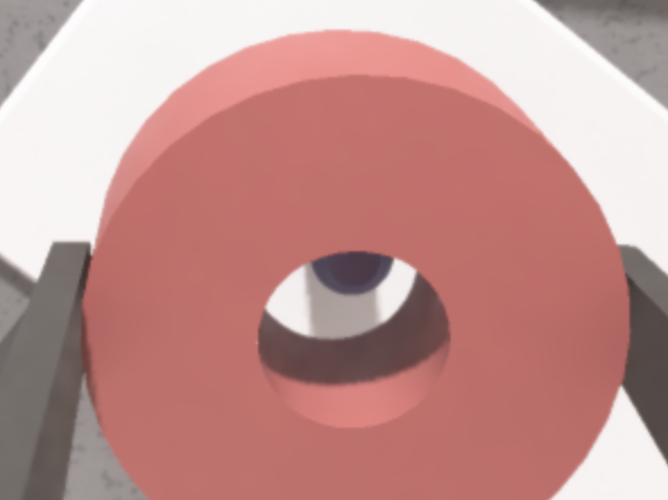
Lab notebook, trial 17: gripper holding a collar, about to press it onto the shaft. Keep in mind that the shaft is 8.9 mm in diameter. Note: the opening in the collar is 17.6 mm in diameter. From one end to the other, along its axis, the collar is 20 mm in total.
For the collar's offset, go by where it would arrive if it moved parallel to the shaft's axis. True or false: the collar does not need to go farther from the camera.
False

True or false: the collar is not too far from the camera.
True

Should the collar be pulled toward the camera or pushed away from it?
pushed

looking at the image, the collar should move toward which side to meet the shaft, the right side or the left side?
the right side

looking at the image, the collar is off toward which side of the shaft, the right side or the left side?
the left side

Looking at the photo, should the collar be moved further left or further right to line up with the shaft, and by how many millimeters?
Further right, 2.1 mm
